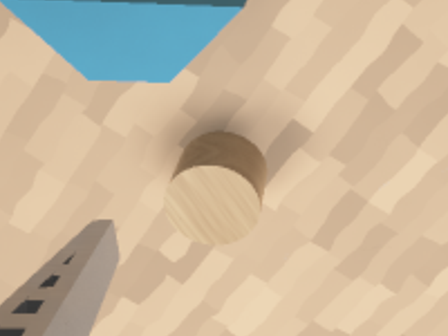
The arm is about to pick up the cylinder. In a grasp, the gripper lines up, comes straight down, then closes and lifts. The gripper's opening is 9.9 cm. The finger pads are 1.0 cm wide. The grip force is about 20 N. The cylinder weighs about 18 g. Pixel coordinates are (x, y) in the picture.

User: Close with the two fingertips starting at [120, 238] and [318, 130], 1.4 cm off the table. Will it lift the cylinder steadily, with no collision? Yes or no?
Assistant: Yes
